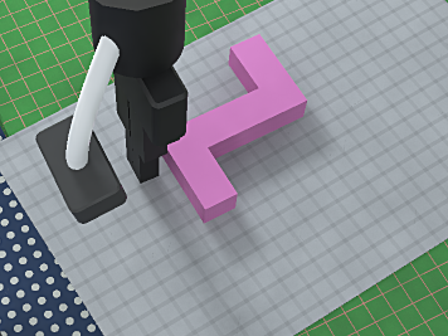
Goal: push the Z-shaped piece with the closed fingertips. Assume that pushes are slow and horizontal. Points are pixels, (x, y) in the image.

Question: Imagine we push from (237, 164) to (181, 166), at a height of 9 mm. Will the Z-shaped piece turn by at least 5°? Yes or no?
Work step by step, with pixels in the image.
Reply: In the image, it goes mostly left.
The center of mass is at (232, 125).
The push's line passes below the center of mass.
Pushing left, below the center of mass, turns it clockwise.
Answer: Yes
